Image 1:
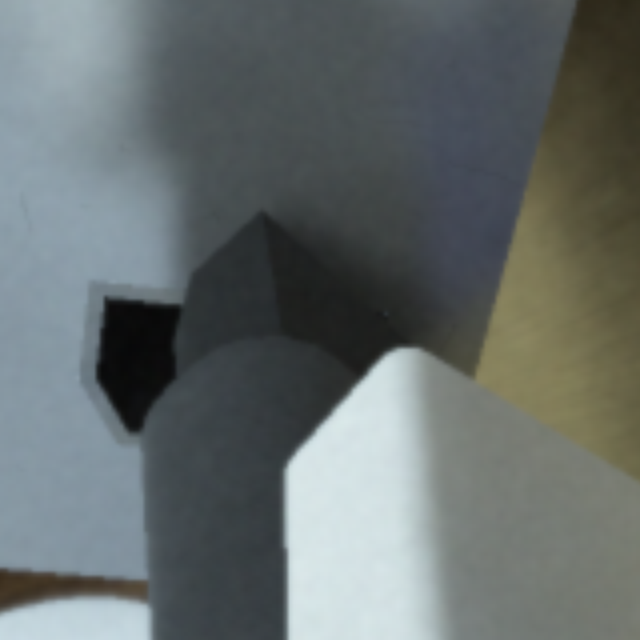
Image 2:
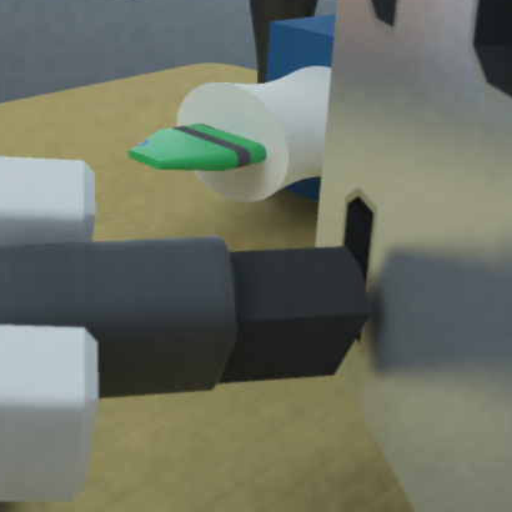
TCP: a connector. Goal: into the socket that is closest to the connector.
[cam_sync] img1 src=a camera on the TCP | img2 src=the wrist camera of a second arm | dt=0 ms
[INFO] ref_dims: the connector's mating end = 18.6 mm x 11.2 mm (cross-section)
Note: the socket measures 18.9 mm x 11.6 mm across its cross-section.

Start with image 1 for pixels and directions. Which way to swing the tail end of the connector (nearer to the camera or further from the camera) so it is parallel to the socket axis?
Further
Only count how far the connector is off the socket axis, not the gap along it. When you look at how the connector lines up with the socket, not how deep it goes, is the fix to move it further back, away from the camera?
Yes
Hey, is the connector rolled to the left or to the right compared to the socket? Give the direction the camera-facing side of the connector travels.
Right
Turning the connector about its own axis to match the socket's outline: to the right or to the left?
Left
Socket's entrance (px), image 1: (227, 377)
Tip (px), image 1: (296, 343)
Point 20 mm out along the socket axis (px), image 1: (237, 557)
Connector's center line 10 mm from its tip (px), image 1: (310, 422)
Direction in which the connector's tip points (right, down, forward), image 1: [-0.10, -0.64, 0.77]
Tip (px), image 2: (343, 307)
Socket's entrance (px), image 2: (354, 263)
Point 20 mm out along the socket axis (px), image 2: (210, 264)
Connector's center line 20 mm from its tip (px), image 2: (196, 316)
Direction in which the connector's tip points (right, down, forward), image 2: [0.98, -0.03, 0.18]
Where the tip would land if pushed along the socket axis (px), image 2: (363, 306)
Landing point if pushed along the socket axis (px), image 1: (294, 322)
